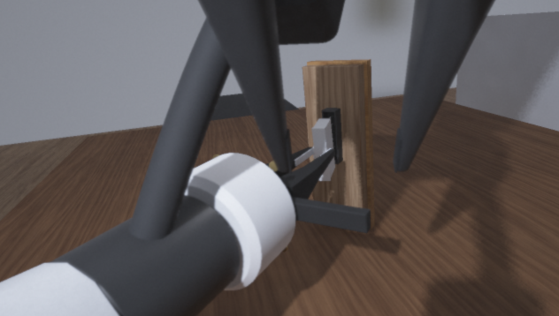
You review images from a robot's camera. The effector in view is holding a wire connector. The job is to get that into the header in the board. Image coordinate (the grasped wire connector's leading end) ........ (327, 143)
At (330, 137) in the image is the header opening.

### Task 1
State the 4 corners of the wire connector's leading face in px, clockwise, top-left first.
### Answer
(318, 118), (330, 118), (335, 166), (324, 166)
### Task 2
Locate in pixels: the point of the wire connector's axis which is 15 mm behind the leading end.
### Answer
(322, 152)
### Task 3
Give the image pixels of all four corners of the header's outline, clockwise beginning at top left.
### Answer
(322, 111), (334, 112), (337, 163), (326, 161)
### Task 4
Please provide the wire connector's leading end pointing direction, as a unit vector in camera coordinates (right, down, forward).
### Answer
[0.22, -0.47, 0.85]
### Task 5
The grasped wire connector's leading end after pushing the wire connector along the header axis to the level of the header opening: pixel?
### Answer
(332, 139)
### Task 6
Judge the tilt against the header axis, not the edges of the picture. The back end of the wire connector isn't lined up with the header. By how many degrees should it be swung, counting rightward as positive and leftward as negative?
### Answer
-12°
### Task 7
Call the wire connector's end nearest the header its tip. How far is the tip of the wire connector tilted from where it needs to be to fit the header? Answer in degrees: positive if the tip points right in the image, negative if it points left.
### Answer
-12°
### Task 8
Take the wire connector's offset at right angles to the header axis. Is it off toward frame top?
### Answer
No
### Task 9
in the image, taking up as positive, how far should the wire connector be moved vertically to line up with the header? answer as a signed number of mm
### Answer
+1 mm
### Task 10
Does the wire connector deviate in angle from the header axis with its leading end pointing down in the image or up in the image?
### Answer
up
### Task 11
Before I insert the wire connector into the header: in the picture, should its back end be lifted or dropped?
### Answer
Lifted
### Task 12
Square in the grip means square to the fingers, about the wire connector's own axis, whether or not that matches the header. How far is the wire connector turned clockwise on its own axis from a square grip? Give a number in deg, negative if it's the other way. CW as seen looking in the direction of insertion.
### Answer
+1
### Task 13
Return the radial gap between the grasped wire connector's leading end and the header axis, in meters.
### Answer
0.002 m
